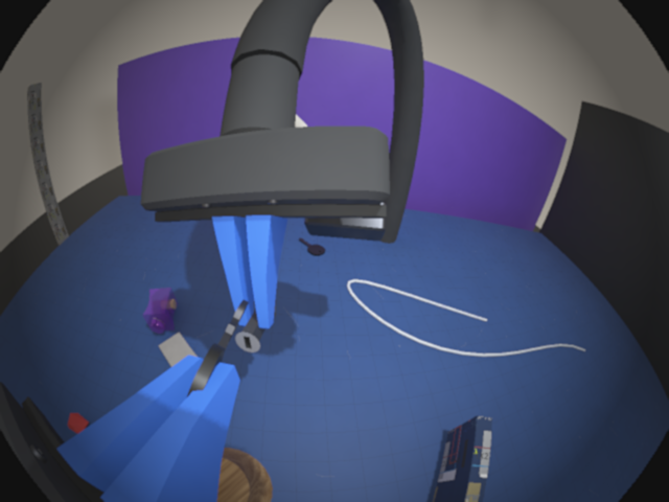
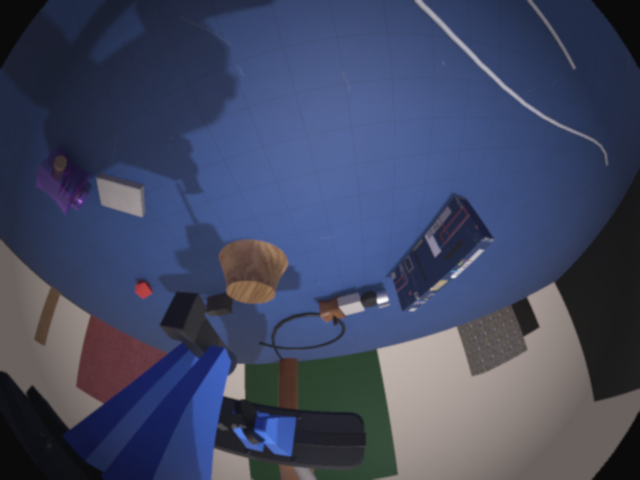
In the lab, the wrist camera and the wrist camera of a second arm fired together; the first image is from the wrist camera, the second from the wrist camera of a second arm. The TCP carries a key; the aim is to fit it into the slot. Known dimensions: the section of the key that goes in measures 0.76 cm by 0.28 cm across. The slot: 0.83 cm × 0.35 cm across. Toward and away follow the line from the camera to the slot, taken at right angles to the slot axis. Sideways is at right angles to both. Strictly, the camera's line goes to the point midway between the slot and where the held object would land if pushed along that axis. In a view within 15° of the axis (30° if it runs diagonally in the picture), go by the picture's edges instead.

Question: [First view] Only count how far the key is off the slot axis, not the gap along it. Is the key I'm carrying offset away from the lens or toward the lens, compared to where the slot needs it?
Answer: It's offset toward the lens.

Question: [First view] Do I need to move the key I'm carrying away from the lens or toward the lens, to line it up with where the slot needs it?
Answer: I need to move it away from the lens.

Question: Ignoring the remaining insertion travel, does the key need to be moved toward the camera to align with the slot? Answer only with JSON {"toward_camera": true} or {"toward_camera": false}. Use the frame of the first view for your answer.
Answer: {"toward_camera": false}

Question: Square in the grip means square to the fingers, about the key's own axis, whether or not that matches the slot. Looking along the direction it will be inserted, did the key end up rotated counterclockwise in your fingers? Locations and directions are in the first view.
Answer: No

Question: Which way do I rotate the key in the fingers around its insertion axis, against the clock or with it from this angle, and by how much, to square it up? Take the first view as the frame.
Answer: Against the clock, 30°

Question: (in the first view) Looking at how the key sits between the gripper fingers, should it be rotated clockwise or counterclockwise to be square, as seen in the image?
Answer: Counterclockwise

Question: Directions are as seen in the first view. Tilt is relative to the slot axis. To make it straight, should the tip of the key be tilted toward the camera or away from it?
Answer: The tip should be tilted 9° away from the camera.

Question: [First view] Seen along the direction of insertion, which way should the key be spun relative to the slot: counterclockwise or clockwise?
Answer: It should be spun counterclockwise.

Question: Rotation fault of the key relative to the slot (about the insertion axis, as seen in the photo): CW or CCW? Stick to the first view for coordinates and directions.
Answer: CW

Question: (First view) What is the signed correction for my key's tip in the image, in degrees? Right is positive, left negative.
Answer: 5°

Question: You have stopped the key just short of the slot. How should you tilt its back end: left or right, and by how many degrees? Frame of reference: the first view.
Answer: Left, 5°

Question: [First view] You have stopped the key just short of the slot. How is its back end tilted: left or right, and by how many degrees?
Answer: Right, 5°

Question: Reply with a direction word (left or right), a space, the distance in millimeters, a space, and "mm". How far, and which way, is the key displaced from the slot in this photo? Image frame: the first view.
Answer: left 10.9 mm

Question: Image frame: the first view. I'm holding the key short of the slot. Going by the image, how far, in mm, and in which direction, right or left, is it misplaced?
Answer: 10.9 mm, left

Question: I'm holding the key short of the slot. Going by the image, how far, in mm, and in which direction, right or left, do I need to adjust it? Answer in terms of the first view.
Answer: 10.9 mm, right
